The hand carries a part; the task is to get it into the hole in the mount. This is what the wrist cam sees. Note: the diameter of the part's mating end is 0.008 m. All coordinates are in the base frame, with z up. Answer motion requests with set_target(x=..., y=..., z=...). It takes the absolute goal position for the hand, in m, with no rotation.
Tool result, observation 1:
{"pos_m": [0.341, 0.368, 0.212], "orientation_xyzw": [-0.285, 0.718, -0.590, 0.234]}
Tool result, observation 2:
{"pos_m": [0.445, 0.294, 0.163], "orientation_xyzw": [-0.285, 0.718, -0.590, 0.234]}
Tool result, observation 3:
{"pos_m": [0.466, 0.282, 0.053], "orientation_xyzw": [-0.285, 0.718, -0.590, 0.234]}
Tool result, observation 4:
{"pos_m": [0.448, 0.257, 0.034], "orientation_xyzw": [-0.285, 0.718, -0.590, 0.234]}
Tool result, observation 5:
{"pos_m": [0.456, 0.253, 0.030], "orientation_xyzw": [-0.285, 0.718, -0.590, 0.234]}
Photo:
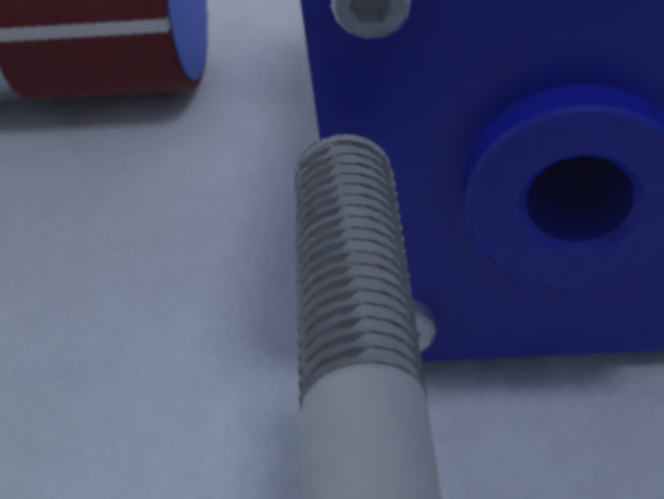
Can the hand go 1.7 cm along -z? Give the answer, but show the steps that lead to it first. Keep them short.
Now at [0.456, 0.253, 0.030]
Move by [0.000, 0.000, -0.017]
x: 0.456 + 0.000 = 0.456
y: 0.253 + 0.000 = 0.253
z: 0.030 - 0.017 = 0.013
Answer: set_target(x=0.456, y=0.253, z=0.013)
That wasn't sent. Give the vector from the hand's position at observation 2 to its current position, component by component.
[0.011, -0.041, -0.133]
